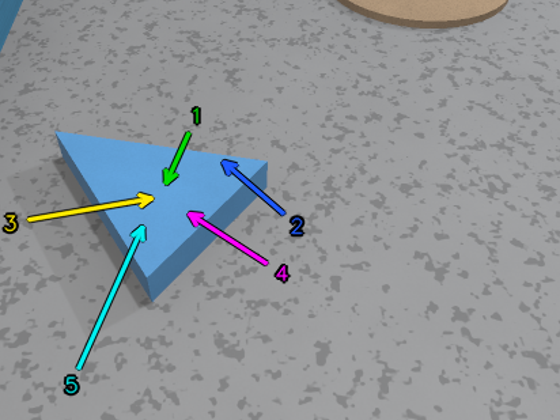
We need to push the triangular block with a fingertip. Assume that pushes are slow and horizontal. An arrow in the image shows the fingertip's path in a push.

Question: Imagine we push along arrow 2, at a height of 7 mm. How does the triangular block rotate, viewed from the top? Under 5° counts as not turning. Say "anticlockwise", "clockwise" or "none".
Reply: anticlockwise
